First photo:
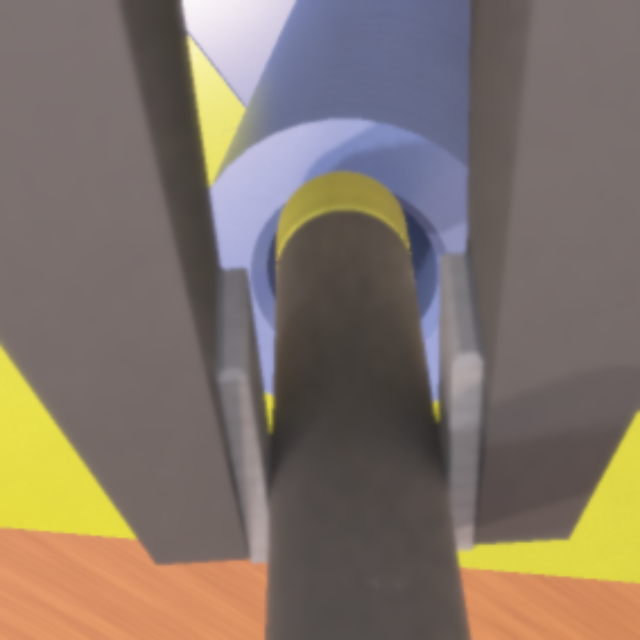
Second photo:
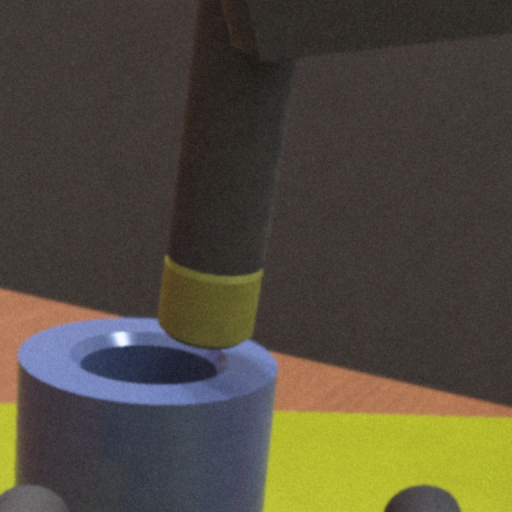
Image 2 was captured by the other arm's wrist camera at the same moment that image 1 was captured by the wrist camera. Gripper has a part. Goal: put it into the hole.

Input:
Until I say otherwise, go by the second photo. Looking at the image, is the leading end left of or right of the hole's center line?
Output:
Right

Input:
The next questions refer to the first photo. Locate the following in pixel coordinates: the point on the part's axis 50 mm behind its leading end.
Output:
(359, 515)

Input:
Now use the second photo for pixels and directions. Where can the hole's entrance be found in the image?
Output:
(150, 356)

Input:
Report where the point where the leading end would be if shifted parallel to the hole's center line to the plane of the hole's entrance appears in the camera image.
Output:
(202, 356)

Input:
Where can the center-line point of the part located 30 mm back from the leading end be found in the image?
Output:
(237, 105)

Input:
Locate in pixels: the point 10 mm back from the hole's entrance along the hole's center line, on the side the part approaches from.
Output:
(154, 282)

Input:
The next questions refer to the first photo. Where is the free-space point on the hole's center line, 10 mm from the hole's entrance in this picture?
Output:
(339, 325)

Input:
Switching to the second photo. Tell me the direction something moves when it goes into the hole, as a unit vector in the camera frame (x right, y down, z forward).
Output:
[-0.09, 0.96, 0.27]

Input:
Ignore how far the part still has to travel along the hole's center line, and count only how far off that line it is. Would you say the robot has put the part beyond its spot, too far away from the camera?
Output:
Yes

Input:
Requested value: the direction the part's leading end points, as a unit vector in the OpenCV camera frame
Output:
[-0.15, 0.91, 0.38]

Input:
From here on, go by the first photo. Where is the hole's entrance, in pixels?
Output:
(350, 279)

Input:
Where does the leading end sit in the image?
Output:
(341, 229)

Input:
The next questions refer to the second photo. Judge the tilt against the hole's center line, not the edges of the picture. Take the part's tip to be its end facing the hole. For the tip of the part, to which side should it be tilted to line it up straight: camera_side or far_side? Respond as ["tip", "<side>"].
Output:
["tip", "camera_side"]

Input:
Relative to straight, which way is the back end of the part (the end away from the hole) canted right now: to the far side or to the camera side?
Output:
Camera side

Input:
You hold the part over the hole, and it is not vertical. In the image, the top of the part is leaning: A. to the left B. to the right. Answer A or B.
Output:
B

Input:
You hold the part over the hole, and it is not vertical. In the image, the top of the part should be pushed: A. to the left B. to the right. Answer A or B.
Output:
A

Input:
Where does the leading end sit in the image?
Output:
(204, 331)

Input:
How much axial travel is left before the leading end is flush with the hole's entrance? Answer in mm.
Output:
3.4 mm

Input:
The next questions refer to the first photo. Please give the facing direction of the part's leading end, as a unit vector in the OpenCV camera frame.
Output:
[-0.02, -0.57, 0.82]

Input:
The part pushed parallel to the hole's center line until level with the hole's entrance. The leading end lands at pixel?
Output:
(345, 215)
